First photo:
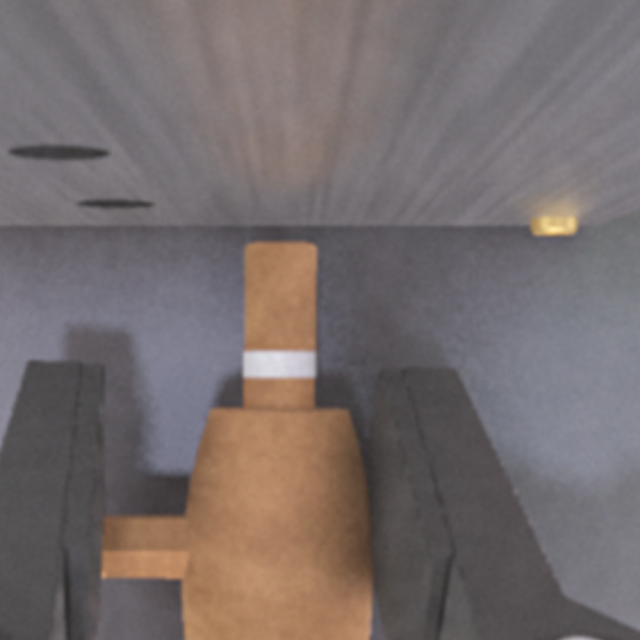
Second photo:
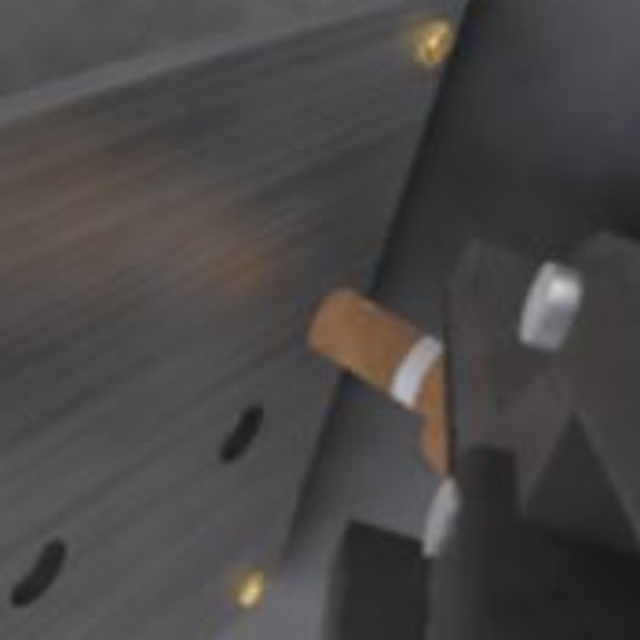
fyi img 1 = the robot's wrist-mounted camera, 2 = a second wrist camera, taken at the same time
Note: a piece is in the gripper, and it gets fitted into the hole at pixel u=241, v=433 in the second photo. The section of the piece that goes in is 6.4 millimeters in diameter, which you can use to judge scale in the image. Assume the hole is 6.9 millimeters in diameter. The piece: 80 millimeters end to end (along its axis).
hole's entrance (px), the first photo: [115, 204]
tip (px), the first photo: [280, 245]
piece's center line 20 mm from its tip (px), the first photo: [278, 465]
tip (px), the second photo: [328, 316]
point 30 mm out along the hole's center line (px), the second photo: [493, 595]
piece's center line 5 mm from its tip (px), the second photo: [371, 342]
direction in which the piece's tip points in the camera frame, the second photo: [-0.82, -0.50, 0.27]
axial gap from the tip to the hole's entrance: 3 mm
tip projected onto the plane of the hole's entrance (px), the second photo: [301, 300]
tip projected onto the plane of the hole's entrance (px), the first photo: [281, 209]

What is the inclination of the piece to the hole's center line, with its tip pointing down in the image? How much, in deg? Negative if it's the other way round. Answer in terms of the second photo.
0.0

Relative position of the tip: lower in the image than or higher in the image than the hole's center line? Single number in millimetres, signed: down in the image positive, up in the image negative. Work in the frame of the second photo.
-14

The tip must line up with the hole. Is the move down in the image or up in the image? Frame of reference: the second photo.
down

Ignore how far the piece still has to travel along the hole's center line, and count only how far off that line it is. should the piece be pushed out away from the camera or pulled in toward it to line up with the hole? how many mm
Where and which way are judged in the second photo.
pushed out away from the camera, 5 mm
